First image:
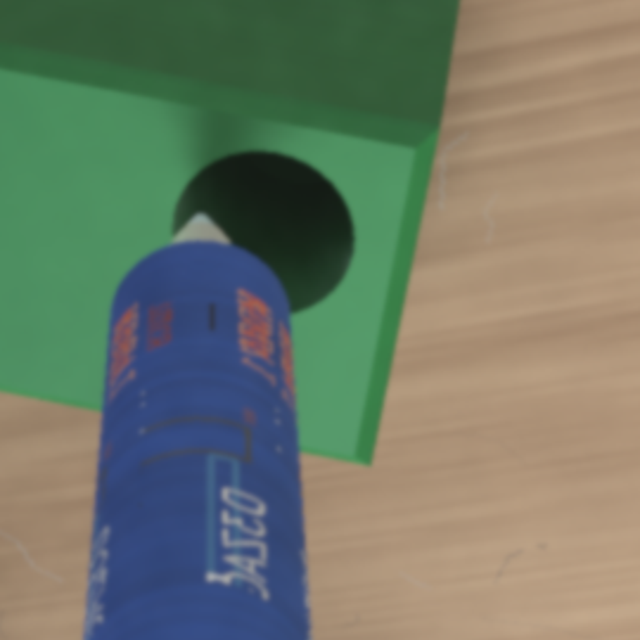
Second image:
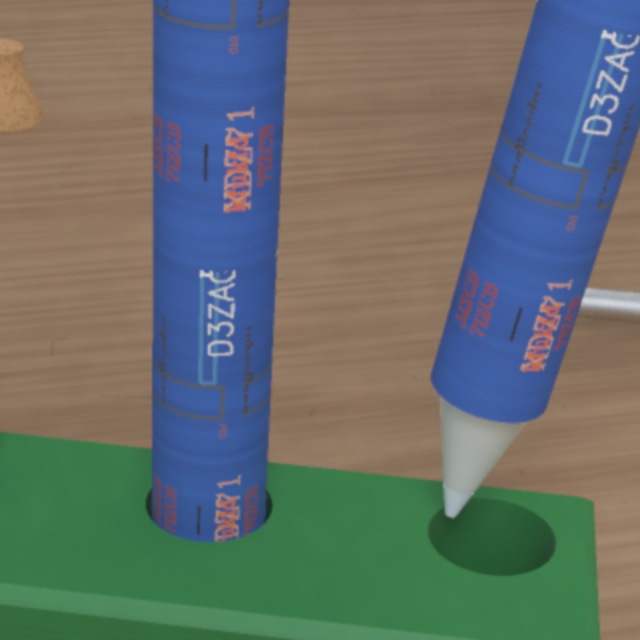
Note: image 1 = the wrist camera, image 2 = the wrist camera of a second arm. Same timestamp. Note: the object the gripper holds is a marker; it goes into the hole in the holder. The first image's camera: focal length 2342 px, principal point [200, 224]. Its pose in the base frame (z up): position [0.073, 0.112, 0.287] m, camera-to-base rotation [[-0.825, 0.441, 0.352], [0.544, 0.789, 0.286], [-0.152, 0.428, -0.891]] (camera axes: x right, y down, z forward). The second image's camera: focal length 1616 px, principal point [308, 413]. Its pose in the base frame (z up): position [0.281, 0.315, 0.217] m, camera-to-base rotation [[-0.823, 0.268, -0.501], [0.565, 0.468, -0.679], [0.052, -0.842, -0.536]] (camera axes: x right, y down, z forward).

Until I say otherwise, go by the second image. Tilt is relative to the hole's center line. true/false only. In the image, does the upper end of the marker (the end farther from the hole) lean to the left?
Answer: false
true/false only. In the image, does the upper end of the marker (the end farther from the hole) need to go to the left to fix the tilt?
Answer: true
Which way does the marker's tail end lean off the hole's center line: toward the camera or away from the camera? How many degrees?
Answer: away, 2°
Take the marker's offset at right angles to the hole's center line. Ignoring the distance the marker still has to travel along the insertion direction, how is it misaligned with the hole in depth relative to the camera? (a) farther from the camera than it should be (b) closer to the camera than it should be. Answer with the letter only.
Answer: a
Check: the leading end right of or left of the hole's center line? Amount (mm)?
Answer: left, 6 mm
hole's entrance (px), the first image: [263, 235]
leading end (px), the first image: [200, 221]
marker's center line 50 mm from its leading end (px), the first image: [198, 492]
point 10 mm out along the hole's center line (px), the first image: [249, 280]
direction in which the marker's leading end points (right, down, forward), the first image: [0.00, -0.43, 0.90]
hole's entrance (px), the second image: [491, 535]
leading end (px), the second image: [450, 513]
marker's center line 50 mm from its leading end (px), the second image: [548, 196]
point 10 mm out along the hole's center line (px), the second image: [500, 477]
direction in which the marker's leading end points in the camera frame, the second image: [-0.20, 0.83, 0.52]
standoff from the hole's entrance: 2 mm
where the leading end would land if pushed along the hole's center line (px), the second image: [449, 526]
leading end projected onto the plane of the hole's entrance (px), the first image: [204, 212]
